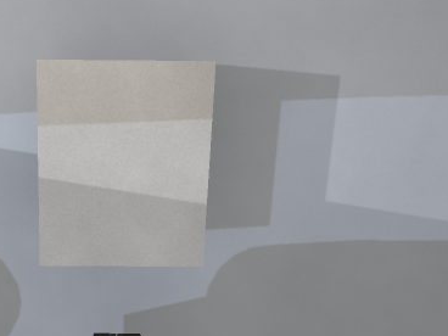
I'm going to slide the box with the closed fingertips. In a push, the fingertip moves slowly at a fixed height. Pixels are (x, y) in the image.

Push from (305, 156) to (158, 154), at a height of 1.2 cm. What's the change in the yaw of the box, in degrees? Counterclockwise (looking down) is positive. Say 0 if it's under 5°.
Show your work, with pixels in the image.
In the image, it goes mostly left.
The center of mass is at (120, 157).
The push's line passes through the center of mass.
Pushing left, through the center of mass, slides it with almost no turn.
Answer: 0
